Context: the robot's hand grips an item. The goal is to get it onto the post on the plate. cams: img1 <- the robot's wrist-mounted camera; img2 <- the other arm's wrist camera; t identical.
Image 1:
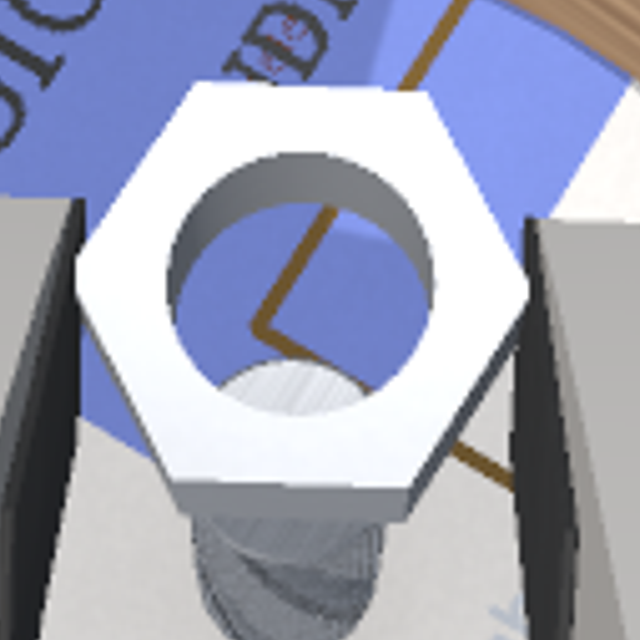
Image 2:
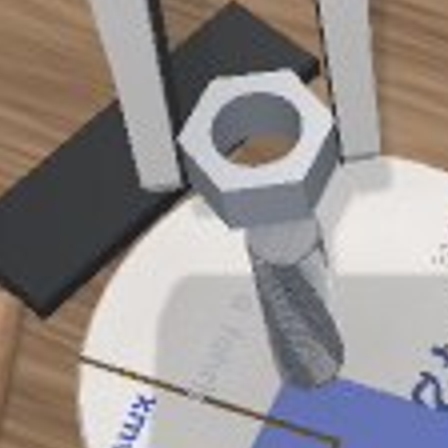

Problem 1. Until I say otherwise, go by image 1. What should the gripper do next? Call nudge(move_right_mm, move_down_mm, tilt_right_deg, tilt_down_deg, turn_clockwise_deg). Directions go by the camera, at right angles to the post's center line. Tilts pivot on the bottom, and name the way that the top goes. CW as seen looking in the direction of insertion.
nudge(-0.6, 2.7, 1, 0, 0)
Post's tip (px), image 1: (289, 458)
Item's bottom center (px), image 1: (302, 327)
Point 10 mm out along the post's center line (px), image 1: (289, 424)
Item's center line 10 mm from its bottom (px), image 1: (300, 282)
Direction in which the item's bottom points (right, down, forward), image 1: [-0.07, 0.32, 0.95]
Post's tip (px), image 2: (282, 232)
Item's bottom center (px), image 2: (264, 170)
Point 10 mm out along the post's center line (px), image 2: (275, 196)
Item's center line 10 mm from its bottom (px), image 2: (256, 129)
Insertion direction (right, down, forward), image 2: [0.03, 0.61, 0.79]
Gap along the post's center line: 21.1 mm
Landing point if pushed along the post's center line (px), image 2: (281, 247)
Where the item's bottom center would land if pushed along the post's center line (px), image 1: (300, 409)
